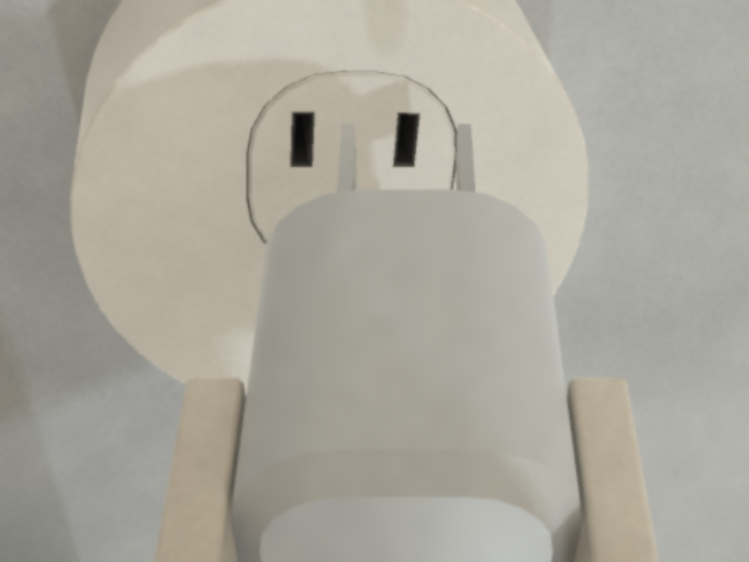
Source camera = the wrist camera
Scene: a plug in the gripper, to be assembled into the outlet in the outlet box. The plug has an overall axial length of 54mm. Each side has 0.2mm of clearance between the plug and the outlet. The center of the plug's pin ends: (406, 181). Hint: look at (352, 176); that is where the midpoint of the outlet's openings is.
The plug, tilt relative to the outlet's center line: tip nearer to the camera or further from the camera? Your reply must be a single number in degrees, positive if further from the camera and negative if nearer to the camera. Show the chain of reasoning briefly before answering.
If it were straight, the plug would be seen about 33° from end-on
It's seen about 38° from end-on
Its tail end leans 38 - 33 = 5° further from the camera, so its tip points nearer to the camera
Answer: -5

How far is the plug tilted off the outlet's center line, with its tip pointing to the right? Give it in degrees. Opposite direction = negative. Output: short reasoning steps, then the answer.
Tip at (406, 181)
30 mm back along its center line: (406, 375)
If it were straight, that would be at (452, 348)
The difference has a component of 51.3 px to the left
At about 10.43 px/mm, that's 51.3 / 10.43 = 4.9 mm
Its tail end leans asin(4.9 / 30) = 9° that way, so its tip points to the right
Answer: 9

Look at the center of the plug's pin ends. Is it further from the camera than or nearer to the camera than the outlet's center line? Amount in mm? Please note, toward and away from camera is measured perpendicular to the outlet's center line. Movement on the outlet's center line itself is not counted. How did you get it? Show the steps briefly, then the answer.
Tip at (406, 181), outlet at (352, 176)
Gap along the axis ≈ 10.1 mm
Pushed straight in, it lands at (394, 137)
Its miss has a component of 27.9 px nearer to the camera
Scale that way ≈ 7.03 px/mm
Offset = 27.9 / 7.03 = 4.0 mm
Answer: nearer, 4.0 mm

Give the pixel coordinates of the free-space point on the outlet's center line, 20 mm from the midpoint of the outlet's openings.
(372, 271)

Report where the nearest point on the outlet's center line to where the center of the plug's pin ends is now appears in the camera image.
(361, 222)
